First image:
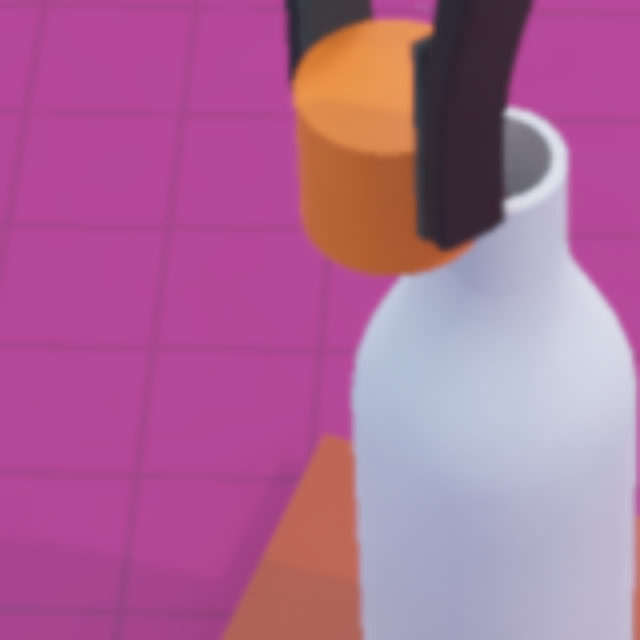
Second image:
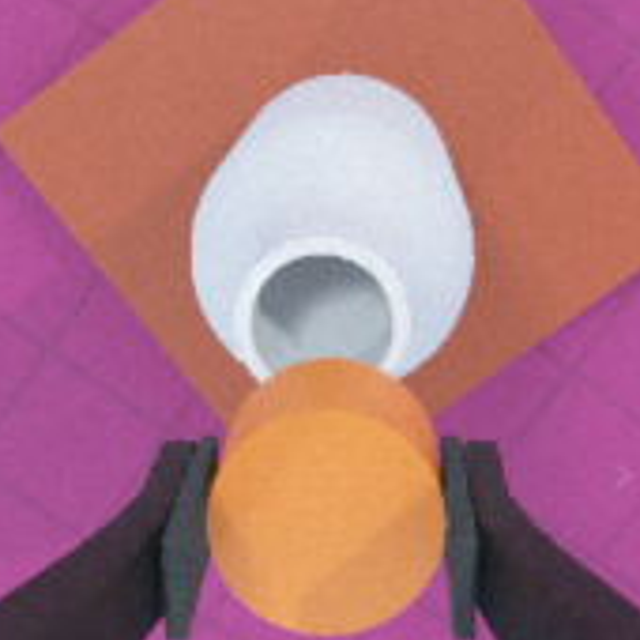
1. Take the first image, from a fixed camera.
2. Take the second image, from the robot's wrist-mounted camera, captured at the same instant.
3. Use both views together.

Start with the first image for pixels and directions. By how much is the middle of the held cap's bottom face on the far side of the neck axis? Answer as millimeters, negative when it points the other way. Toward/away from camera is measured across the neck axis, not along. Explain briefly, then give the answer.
The first image: leading end at (394, 210), neck at (491, 157)
The second image: leading end at (332, 459), neck at (322, 324)
Let g be the gap along the axis, d the offset away from the first image's camera, and s the offset to the right in the first image
s ≈ -12.6 mm
In the first image it looks -6.6 mm out along the axis: 0.71 g + 0.7 d + 0.01 s = -6.6
In the second image it looks 3.4 mm across the axis (right is positive): -0.91 d + 0.41 s = 3.4
Solving: g = 0.2 mm, d = -9.4 mm
Answer: -9.4

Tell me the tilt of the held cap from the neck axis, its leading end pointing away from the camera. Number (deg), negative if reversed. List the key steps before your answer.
Leading end at (394, 210)
20 mm back along its center line: (390, 97)
If it were straight, that would be at (390, 97)
The difference has a component of 0.0 px nearer to the camera
At about 5.56 px/mm, that's 0.0 / 5.56 = 0.0 mm
Its tail end leans asin(0.0 / 20) = 0° that way
Answer: 0

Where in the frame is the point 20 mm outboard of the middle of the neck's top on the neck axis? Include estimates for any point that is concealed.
(489, 45)

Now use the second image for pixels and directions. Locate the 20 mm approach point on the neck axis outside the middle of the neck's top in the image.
(315, 367)

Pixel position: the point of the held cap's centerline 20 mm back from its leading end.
(326, 517)

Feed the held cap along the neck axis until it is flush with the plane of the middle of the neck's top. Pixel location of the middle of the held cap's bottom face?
(332, 459)

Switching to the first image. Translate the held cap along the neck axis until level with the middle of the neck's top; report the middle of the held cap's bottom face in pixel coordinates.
(394, 211)
